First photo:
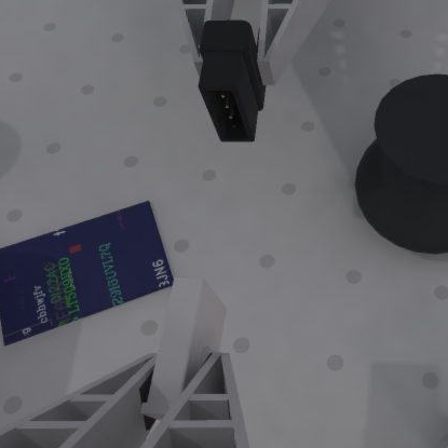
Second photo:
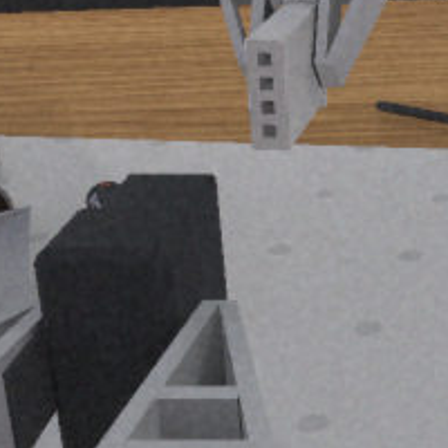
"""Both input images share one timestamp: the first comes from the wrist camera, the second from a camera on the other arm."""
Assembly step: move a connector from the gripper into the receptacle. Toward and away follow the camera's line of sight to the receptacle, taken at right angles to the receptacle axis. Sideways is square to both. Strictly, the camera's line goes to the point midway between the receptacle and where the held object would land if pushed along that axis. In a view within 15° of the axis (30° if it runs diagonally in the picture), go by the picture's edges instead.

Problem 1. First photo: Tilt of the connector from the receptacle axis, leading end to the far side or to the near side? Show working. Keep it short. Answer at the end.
If it were straight, the connector would be seen about 69° from end-on
It's seen about 71° from end-on
Its rear end leans 71 - 69 = 2° to the far side, so its leading end points to the near side
So: Near side
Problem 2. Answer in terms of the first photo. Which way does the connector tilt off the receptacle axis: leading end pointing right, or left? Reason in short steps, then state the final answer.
Leading end at (202, 293)
20 mm back along its center line: (185, 379)
If it were straight, that would be at (189, 379)
The difference has a component of 3.8 px left
At about 4.86 px/mm, that's 3.8 / 4.86 = 0.8 mm
Its rear end leans asin(0.8 / 20) = 2° that way, so its leading end points right
So: Right
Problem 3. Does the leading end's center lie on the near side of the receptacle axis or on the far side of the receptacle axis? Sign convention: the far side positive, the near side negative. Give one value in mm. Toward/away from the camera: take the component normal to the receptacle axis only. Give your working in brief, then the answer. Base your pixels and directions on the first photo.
The first photo: leading end at (202, 293), receptacle at (228, 116)
The second photo: leading end at (267, 95), receptacle at (181, 262)
Let g be the gap along the axis, d the offset away from the first photo's camera, and s the offset to the right in the first photo
s ≈ 0.1 mm
In the first photo it looks 40.7 mm out along the axis: 0.77 g + 0.63 d = 40.7
In the second photo it looks 30.4 mm out along the axis: 0.52 g - 0.52 d - 0.68 s = 30.4
Solving: g = 55.4 mm, d = -3.2 mm
So: -3.2
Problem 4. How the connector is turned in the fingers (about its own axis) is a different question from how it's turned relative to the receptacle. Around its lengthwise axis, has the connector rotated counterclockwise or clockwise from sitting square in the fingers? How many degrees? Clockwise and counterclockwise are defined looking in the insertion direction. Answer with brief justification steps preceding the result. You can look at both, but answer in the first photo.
Across its leading end, its midline runs from (188, 292) to (216, 293)
Square in the fingers, that would run from (188, 292) to (216, 293)
So it's rolled about 0°
So: 0°
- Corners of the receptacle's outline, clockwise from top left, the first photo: (205, 90), (232, 90), (248, 138), (224, 139)
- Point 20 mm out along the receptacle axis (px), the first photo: (219, 174)
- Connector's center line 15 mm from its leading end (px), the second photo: (288, 71)
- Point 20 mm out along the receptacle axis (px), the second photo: (223, 196)
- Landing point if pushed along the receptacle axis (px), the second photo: (169, 239)
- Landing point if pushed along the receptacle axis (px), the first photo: (229, 108)
